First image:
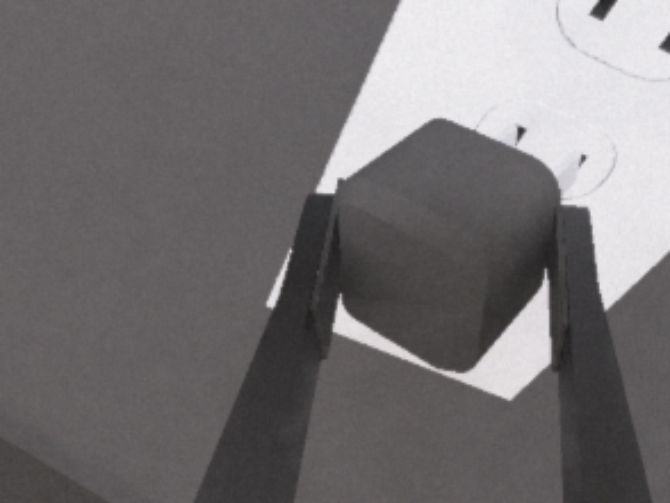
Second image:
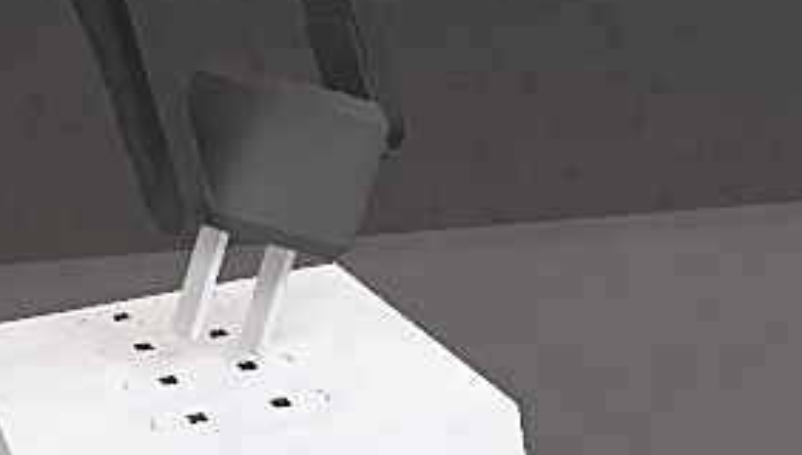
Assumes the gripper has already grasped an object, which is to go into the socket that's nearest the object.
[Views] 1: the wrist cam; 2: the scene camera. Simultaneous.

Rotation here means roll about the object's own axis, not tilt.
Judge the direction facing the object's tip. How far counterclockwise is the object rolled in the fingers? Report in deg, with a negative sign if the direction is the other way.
+3
